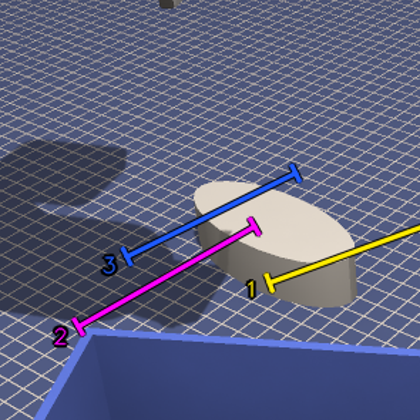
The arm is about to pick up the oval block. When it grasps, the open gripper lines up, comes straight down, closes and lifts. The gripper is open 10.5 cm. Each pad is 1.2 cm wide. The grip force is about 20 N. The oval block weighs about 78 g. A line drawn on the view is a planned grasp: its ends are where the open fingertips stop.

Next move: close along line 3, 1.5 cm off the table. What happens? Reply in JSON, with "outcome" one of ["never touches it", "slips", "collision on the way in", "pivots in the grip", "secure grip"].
{"outcome": "secure grip"}
